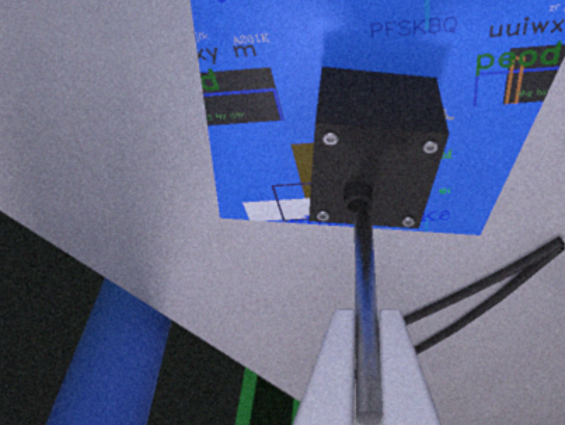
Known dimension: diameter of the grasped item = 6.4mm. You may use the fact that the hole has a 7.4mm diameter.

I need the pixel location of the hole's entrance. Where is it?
(358, 206)
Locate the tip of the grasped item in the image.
(362, 213)
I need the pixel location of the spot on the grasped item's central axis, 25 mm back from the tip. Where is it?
(364, 266)
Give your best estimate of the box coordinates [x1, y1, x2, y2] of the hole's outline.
[347, 199, 368, 212]
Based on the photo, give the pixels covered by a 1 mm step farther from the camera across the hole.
1.8
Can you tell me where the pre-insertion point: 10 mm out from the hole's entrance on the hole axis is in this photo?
(357, 229)
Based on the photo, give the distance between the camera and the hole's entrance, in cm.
16.4 cm
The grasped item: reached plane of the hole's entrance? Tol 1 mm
yes
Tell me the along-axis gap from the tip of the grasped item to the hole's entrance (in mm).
0
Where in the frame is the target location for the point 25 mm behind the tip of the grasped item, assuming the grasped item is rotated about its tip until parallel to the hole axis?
(363, 275)
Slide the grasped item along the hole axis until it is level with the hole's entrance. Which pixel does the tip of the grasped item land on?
(362, 212)
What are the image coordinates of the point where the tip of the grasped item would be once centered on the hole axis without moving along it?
(358, 207)
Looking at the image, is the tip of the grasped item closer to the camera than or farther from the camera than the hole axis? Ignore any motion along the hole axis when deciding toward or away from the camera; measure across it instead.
farther
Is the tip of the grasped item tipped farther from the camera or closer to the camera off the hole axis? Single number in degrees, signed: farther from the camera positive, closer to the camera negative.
10
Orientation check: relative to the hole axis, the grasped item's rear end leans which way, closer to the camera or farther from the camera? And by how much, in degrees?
10 degrees closer
